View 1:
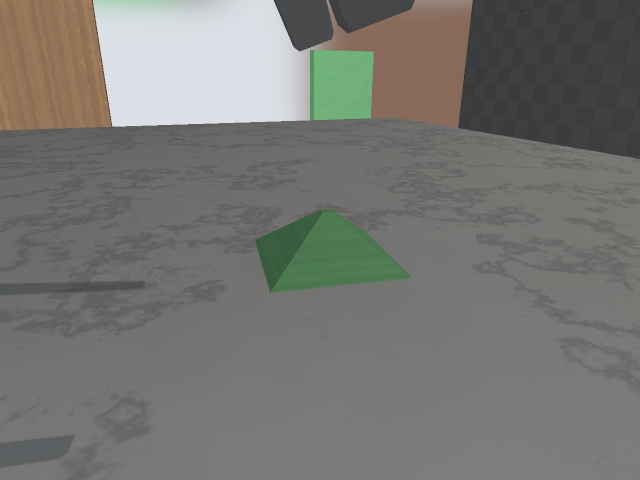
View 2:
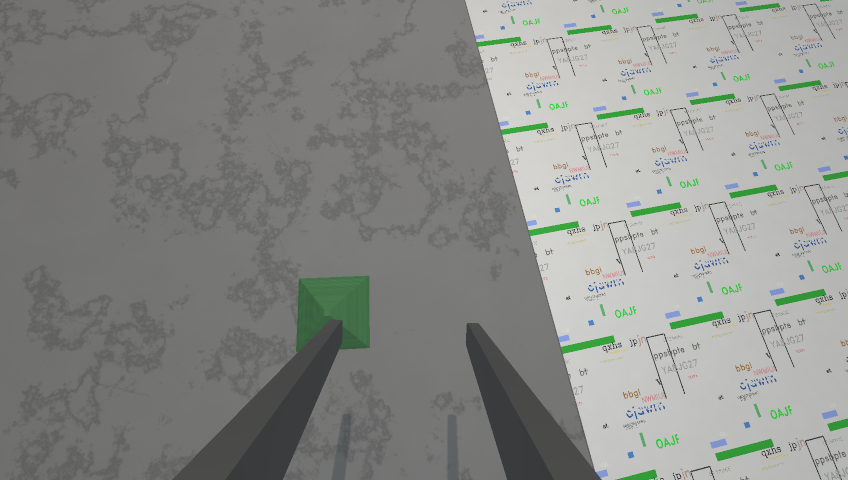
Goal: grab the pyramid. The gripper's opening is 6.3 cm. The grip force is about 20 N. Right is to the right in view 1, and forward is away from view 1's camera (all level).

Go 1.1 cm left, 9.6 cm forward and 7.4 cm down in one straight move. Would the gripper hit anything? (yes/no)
yes
